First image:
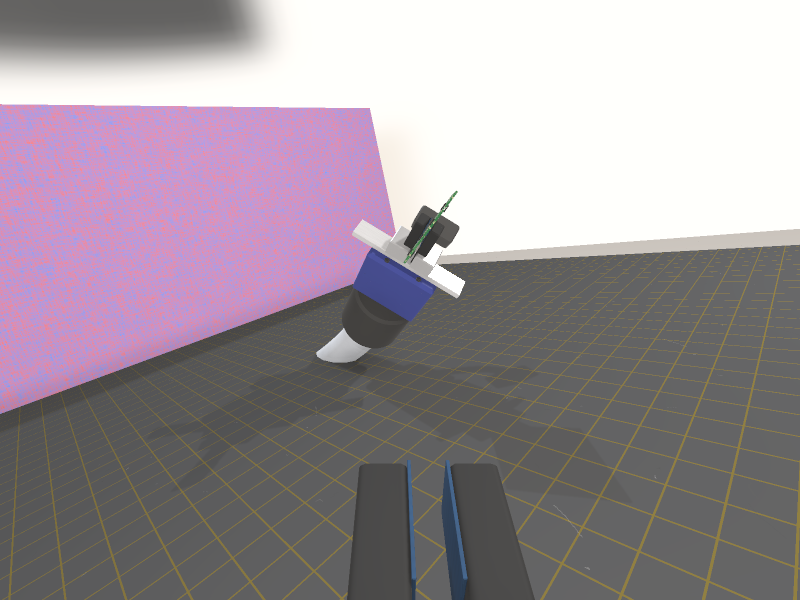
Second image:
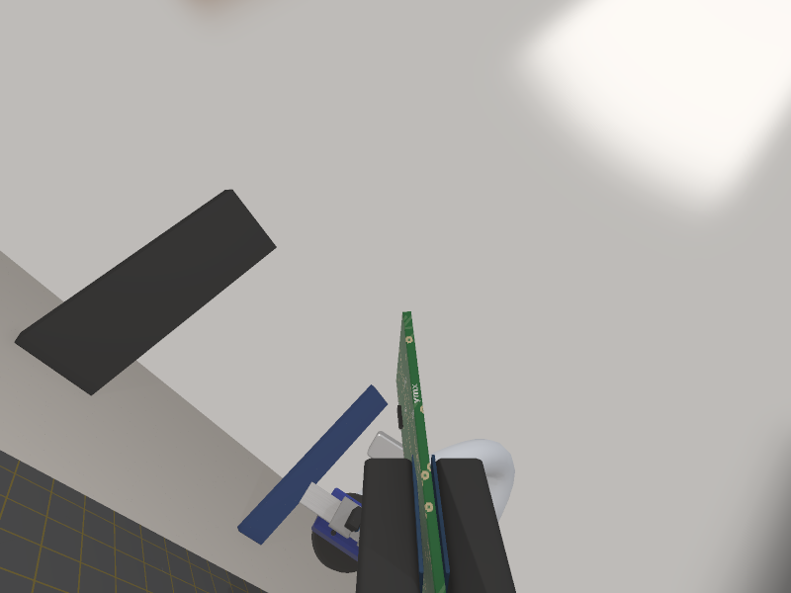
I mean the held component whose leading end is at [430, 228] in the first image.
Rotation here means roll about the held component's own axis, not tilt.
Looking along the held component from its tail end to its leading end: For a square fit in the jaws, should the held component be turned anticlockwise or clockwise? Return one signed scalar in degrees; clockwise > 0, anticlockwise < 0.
5

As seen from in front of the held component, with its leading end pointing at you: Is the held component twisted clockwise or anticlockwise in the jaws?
Clockwise

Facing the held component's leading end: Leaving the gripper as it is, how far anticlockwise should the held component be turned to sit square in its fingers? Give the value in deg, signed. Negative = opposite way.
5
